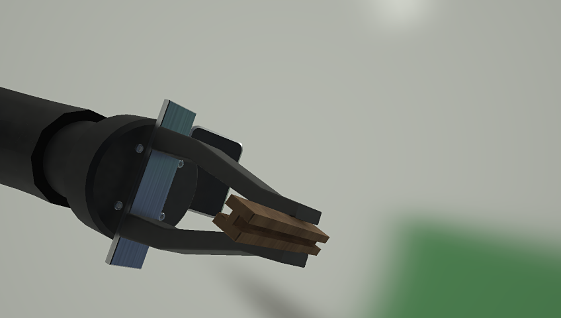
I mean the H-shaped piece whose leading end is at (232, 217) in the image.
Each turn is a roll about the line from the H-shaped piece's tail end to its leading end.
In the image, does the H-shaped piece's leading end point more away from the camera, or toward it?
toward
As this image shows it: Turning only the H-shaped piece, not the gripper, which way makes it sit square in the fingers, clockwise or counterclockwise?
counterclockwise
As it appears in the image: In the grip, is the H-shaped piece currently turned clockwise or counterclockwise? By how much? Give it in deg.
clockwise, 19°
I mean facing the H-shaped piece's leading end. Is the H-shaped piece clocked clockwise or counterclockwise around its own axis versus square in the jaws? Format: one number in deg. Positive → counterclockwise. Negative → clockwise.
-19
